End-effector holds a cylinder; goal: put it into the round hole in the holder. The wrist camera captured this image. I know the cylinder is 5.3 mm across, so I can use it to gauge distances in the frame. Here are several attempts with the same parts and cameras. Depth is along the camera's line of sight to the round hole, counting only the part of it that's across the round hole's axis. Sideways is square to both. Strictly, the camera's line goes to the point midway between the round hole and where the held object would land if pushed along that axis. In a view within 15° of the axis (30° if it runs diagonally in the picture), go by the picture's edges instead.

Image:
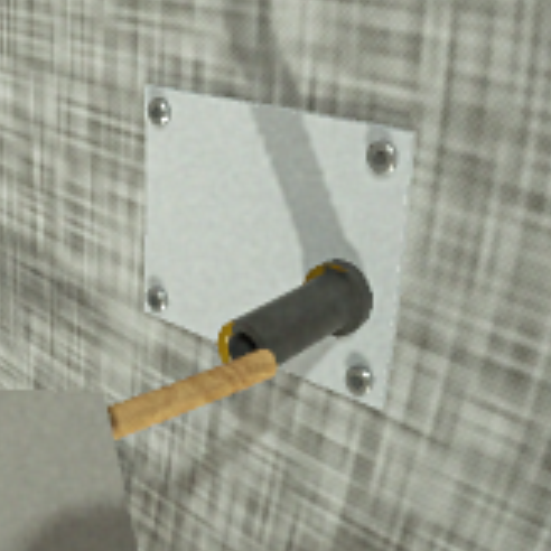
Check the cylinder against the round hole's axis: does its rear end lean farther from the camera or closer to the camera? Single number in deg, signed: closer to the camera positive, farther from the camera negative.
-3.0
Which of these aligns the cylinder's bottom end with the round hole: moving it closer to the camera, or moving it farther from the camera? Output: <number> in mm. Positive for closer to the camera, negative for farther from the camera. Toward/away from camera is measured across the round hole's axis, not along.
-4.4
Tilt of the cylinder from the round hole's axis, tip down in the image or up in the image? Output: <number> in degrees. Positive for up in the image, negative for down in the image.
-5.5
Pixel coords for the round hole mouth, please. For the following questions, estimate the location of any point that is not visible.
[241, 350]
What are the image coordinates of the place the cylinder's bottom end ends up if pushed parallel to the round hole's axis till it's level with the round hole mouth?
[267, 362]
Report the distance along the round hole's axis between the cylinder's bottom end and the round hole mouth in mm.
0.4 mm

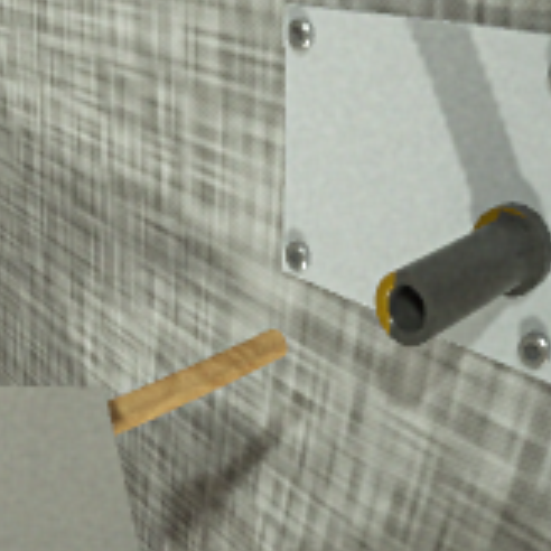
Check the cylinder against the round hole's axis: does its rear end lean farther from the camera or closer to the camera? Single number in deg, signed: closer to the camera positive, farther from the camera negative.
-2.2
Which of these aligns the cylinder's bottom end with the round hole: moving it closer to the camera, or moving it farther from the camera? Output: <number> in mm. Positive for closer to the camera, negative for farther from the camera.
+29.4
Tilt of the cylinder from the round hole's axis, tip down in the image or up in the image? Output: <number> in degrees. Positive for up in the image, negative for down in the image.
+1.4
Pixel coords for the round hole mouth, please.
[404, 308]
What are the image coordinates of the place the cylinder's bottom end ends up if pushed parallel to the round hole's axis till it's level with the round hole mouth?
[281, 340]
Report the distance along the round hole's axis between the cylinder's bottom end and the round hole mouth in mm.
1.1 mm

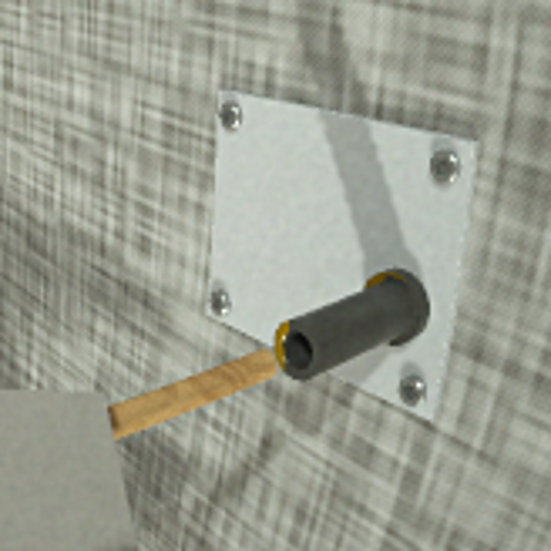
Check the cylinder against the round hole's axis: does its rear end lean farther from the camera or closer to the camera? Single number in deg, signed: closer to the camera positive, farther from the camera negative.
0.0
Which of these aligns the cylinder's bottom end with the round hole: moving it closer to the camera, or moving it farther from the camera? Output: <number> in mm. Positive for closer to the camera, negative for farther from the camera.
0.0
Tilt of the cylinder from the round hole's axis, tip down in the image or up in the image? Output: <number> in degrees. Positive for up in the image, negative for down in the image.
0.0
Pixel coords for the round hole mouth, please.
[296, 350]
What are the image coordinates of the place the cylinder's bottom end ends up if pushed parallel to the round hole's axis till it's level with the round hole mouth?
[296, 350]
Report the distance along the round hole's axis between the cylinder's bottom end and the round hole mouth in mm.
8.1 mm

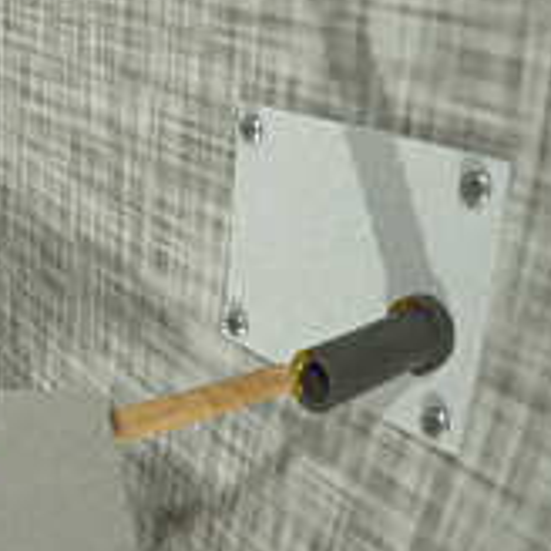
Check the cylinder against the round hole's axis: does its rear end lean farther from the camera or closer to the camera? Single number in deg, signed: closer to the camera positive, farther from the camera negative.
-3.8
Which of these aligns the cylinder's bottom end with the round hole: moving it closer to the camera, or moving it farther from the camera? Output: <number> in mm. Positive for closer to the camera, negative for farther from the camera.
+2.9
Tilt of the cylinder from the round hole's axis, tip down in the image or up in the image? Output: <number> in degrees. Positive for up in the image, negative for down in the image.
-3.3
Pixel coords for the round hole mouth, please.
[312, 381]
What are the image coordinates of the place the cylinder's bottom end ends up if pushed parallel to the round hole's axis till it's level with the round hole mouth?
[297, 372]
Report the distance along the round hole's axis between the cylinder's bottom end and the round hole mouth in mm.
3.4 mm

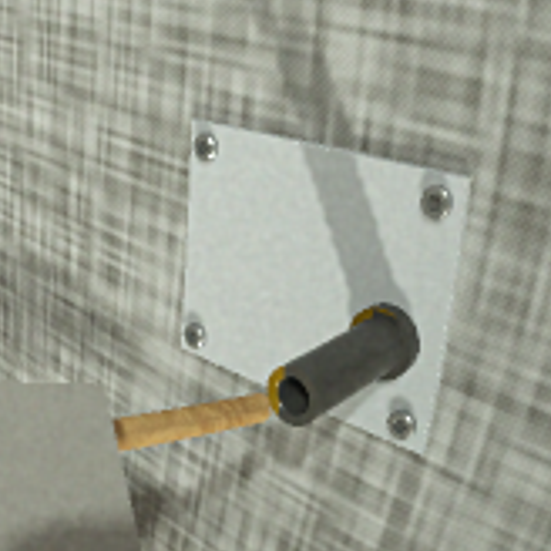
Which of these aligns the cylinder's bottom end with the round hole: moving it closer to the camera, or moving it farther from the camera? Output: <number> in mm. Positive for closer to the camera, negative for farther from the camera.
+4.7
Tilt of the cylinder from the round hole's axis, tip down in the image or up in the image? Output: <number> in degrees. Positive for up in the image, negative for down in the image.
-11.6
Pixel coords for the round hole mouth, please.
[291, 396]
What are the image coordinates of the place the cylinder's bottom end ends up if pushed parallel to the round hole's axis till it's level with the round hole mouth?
[272, 400]
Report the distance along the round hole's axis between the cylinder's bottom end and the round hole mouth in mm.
3.7 mm

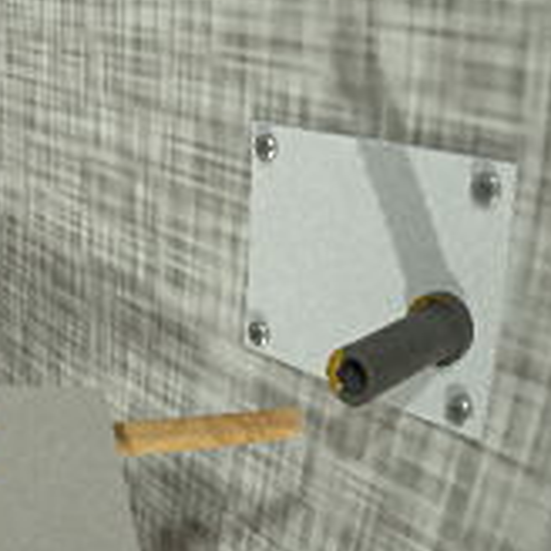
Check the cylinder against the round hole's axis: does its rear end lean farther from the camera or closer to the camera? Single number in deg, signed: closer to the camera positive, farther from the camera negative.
-5.2
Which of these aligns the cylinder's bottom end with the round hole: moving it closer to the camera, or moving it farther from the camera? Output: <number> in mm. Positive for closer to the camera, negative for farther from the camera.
-0.5
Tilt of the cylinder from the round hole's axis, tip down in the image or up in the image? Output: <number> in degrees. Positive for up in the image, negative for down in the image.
-16.1
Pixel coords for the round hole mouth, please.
[350, 376]
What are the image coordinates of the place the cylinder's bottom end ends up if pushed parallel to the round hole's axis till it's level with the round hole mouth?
[358, 388]
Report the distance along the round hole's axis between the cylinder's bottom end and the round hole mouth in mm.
18.6 mm
